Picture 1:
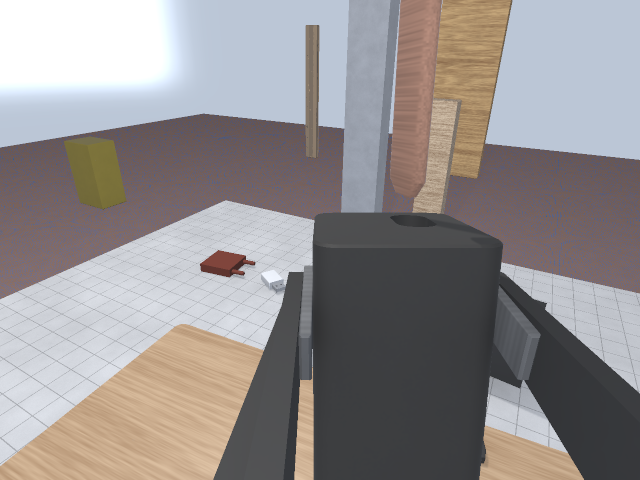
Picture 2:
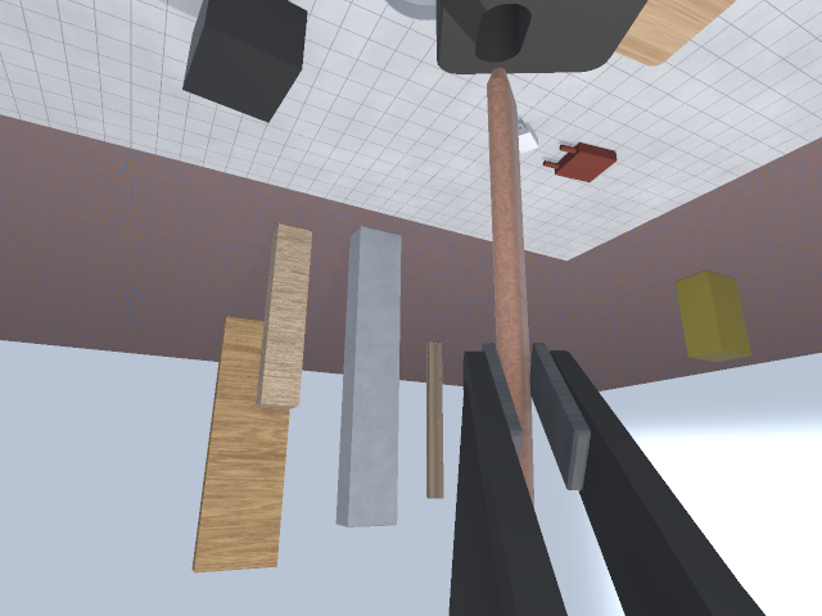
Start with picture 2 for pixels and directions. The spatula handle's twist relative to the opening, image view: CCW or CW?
CCW
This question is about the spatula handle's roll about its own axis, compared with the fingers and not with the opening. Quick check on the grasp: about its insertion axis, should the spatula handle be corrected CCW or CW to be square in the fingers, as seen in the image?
CW
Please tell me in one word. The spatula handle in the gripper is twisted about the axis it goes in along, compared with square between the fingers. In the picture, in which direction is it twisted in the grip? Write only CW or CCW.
CCW
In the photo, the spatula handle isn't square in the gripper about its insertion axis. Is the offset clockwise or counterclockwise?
Counterclockwise
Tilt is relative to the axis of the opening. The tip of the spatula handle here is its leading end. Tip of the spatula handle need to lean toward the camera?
Yes
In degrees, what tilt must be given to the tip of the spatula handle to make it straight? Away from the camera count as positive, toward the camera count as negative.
-6°
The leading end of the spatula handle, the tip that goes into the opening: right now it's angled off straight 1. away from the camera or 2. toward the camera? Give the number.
1
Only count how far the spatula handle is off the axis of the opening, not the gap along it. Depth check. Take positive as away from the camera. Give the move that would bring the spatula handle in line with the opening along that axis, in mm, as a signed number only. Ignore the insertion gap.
-5.3
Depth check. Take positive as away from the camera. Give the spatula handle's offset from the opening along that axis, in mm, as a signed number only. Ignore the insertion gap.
+5.3
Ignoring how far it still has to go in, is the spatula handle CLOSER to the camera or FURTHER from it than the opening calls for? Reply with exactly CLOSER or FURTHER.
FURTHER
